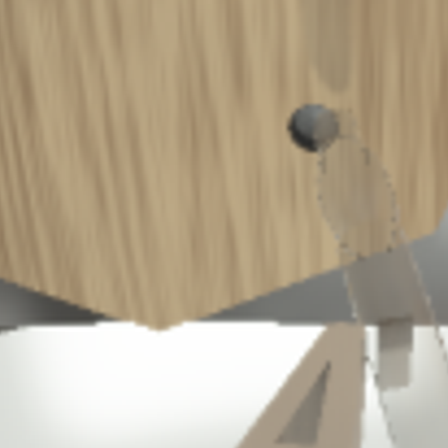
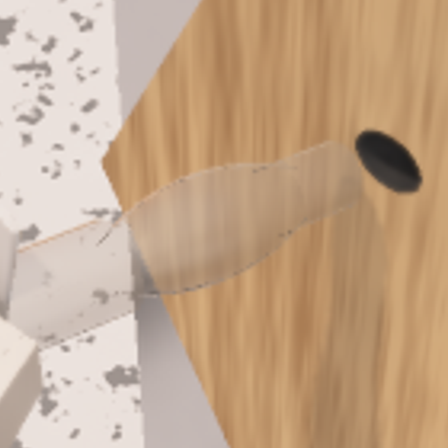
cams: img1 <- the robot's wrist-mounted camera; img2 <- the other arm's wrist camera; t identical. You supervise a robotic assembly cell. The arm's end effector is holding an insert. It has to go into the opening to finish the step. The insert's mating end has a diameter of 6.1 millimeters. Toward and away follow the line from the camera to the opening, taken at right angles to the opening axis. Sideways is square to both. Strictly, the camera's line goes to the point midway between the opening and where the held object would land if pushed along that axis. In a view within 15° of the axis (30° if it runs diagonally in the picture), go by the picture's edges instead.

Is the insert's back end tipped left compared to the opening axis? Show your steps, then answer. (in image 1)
Leading end at [334, 126]
50 mm back along its center line: [424, 409]
If it were straight, that would be at [287, 312]
The difference has a component of 163.6 px right
At about 10.49 px/mm, that's 163.6 / 10.49 = 15.6 mm
Its back end leans asin(15.6 / 50) = 18° that way, so its leading end points left
Answer: No
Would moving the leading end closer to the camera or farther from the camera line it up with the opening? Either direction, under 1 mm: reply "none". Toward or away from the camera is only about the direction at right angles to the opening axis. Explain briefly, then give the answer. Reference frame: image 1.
Image 1: leading end at [334, 126], opening at [313, 128]
Image 2: leading end at [341, 173], opening at [388, 162]
Let g be the gap along the axis, d the offset away from image 1's camera, and s the offset to the right in image 1
s ≈ 2.6 mm
In image 1 it looks -1.0 mm out along the axis: 0.35 g + 0.94 d - 0.03 s = -1.0
In image 2 it looks 3.5 mm out along the axis: 0.84 g - 0.53 d + 0.06 s = 3.5
Solving: g = 2.7 mm, d = -2.0 mm
Answer: Farther
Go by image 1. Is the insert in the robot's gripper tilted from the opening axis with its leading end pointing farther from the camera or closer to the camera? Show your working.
Leading end at [334, 126]
50 mm back along its center line: [424, 409]
If it were straight, that would be at [287, 312]
The difference has a component of 78.8 px farther from the camera
At about 8.87 px/mm, that's 78.8 / 8.87 = 8.9 mm
Its back end leans asin(8.9 / 50) = 10° that way, so its leading end points closer to the camera
Answer: Closer
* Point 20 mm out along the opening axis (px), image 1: [296, 184]
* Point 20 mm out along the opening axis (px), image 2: [250, 311]
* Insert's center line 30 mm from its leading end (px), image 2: [64, 285]
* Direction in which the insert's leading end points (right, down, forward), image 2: [0.75, -0.37, 0.55]
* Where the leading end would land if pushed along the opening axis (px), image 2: [359, 154]
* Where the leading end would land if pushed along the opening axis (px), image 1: [335, 119]
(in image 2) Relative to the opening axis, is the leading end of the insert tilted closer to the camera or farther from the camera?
Farther
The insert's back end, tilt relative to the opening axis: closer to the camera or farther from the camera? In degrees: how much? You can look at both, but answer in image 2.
Closer, 9 degrees
